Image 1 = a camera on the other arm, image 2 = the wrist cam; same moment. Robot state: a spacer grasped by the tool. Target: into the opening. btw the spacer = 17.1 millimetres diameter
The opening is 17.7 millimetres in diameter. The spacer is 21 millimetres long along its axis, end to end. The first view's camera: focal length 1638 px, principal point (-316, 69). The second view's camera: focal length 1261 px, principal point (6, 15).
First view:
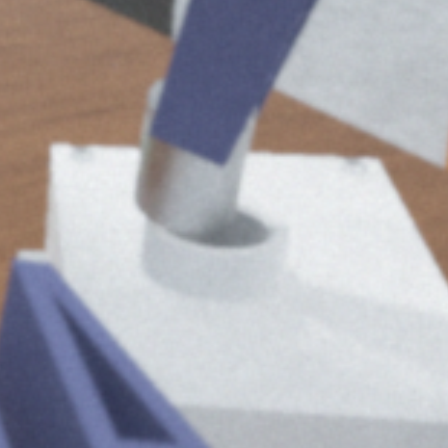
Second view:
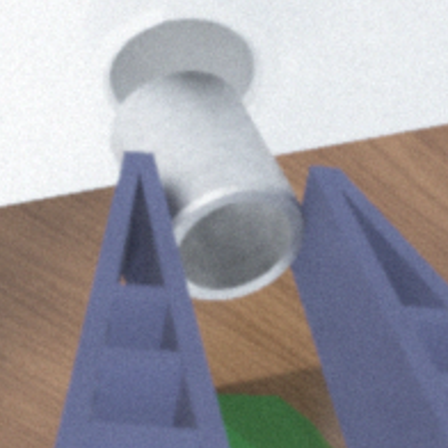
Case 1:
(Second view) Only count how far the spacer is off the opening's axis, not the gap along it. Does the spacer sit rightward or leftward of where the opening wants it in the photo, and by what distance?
Leftward, 2 mm
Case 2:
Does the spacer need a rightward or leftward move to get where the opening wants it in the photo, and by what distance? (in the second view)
Rightward, 2 mm
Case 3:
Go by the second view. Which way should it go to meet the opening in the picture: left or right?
Right
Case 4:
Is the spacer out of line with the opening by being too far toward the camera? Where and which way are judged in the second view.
No
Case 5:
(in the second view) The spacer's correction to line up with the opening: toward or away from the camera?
Toward
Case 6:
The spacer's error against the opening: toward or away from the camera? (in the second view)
Away
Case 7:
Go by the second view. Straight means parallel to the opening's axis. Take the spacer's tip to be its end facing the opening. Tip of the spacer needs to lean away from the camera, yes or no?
No
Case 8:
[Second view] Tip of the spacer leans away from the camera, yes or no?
Yes
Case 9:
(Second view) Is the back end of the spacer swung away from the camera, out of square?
No
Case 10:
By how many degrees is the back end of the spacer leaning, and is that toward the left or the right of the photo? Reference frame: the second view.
11.4°, toward the right.
